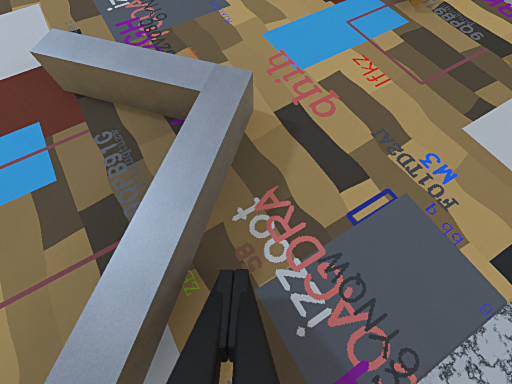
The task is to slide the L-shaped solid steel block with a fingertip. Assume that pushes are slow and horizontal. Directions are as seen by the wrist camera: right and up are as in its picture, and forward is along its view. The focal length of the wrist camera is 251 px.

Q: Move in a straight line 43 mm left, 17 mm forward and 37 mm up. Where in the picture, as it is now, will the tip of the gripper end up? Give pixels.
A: (154, 193)

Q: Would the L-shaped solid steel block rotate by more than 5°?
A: Yes.
